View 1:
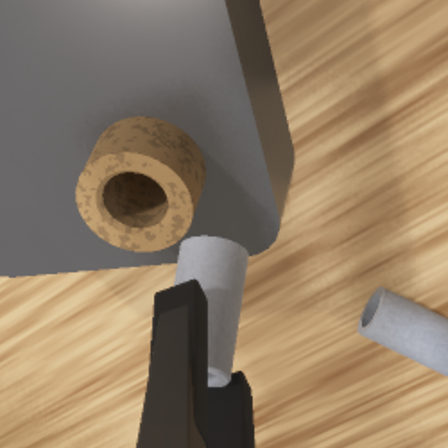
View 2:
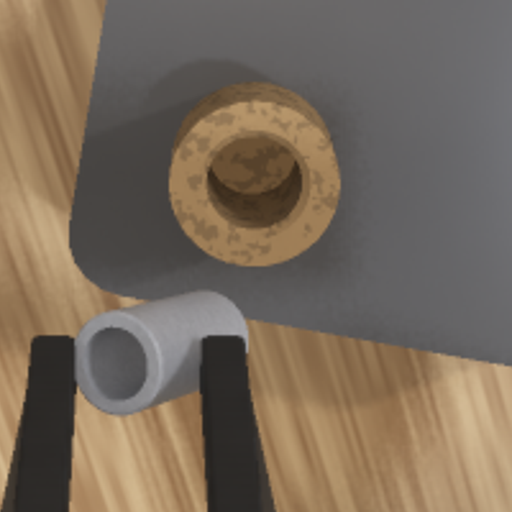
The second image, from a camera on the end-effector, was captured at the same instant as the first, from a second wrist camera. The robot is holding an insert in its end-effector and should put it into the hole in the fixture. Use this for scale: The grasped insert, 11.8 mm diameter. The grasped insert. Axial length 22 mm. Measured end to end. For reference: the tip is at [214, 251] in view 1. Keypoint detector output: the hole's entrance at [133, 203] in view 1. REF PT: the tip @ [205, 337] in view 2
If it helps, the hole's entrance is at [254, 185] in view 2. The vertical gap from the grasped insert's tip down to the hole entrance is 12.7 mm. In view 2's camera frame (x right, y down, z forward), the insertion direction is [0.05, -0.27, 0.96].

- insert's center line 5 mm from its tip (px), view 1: [210, 278]
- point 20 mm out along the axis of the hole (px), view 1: [105, 270]
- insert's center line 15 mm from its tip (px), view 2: [147, 354]
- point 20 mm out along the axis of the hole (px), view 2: [257, 229]
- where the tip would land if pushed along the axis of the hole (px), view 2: [206, 303]
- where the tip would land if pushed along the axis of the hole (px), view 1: [227, 208]
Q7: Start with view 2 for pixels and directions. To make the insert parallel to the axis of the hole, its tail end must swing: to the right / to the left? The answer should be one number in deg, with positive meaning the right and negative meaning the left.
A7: 26
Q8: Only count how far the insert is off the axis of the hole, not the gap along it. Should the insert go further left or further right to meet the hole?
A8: right
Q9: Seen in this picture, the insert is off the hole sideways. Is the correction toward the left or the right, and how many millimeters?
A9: Toward the right, 6.3 mm
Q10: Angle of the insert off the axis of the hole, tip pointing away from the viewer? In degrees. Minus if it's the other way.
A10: 12
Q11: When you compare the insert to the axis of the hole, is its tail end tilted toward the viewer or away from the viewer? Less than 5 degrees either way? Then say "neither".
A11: toward
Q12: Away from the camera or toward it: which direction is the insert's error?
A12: Away from the camera.
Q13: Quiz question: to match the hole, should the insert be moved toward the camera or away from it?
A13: Toward it
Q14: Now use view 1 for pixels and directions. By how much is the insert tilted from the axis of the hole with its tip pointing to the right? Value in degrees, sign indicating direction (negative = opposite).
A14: -9
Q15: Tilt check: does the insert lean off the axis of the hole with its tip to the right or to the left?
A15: left
